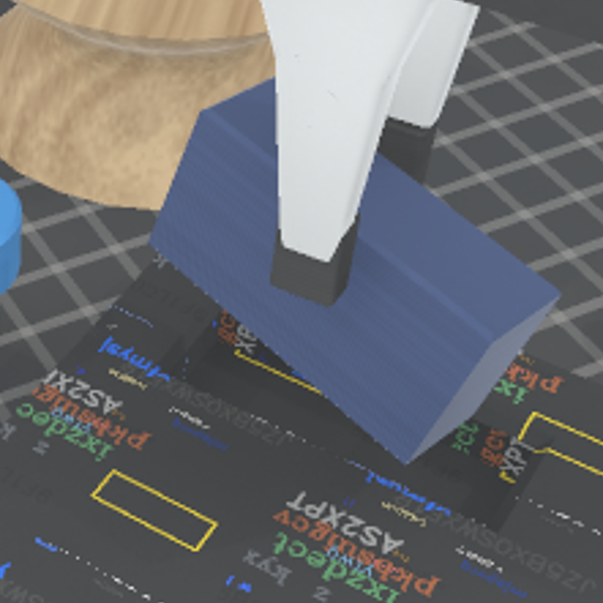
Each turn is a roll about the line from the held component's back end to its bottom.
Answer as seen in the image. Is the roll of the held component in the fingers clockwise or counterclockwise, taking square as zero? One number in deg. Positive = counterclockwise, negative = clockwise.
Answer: -14

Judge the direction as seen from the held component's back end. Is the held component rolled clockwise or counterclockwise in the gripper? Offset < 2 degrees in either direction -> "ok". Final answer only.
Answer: Clockwise
